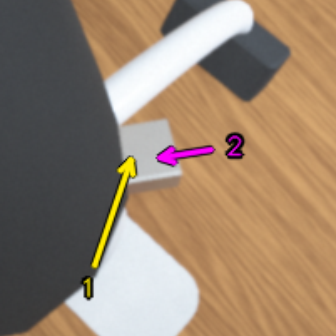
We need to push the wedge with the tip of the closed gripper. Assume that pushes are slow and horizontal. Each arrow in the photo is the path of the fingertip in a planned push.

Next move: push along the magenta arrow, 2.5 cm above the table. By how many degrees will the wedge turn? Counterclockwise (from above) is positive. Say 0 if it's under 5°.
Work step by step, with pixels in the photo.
The push goes from (211, 149) to (160, 157).
In the photo, it goes mostly left.
The center of mass is at (138, 163).
The push's line passes through the center of mass.
Pushing left, through the center of mass, slides it with almost no turn.
Answer: 0
